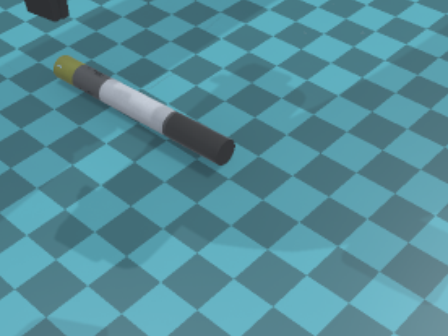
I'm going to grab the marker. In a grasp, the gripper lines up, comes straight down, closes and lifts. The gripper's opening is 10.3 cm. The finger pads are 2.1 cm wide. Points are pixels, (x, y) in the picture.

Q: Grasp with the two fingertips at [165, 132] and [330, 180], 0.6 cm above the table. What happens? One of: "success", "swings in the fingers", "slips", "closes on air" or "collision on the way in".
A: collision on the way in
